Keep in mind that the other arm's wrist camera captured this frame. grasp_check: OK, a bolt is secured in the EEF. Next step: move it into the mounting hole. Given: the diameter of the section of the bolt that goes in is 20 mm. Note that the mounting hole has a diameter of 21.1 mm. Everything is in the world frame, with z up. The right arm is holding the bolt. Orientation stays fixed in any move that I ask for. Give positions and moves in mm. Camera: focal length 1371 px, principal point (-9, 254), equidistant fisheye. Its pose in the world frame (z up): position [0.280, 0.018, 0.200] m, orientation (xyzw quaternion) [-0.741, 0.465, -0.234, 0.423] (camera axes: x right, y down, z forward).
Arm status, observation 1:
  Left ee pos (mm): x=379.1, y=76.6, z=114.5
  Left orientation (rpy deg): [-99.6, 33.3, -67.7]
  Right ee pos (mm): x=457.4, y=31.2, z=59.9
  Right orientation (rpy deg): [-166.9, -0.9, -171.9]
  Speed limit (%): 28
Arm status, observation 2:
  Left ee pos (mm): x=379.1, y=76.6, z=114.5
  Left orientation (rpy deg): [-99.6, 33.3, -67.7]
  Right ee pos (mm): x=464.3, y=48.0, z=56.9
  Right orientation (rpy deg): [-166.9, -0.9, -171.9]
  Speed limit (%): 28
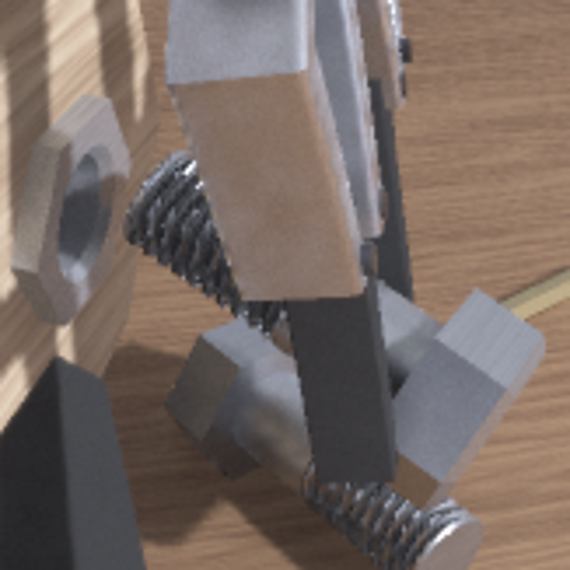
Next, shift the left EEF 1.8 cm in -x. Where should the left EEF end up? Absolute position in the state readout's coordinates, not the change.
x=361.1, y=76.6, z=114.5
